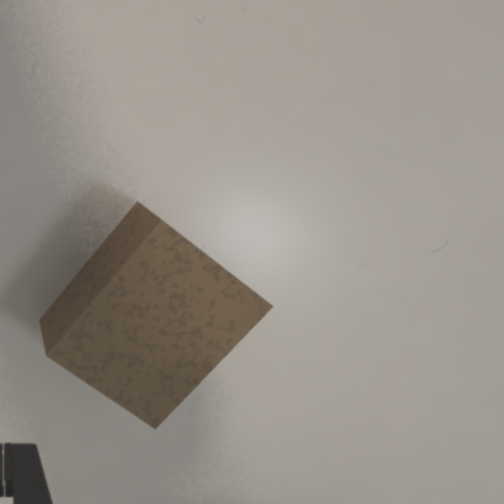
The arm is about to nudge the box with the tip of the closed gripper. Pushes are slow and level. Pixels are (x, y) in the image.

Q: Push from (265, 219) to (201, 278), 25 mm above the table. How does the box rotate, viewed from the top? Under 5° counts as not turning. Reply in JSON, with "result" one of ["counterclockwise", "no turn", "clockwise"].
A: {"result": "no turn"}
